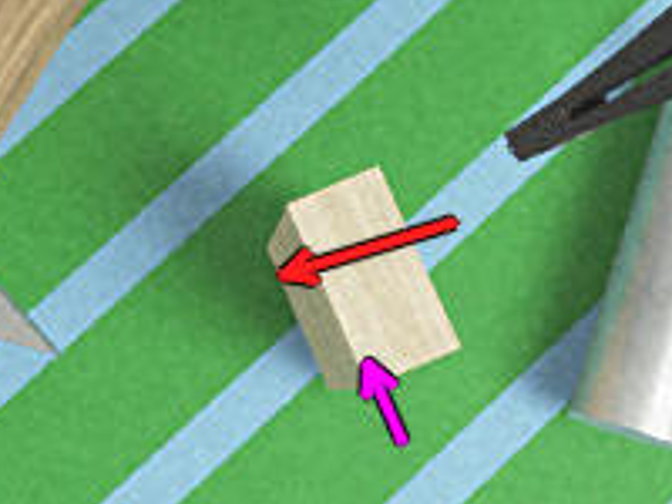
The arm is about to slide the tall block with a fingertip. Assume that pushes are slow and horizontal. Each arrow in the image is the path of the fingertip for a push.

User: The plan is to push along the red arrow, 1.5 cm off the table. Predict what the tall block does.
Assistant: It slides, and turns counterclockwise by about 55° (seen from above).
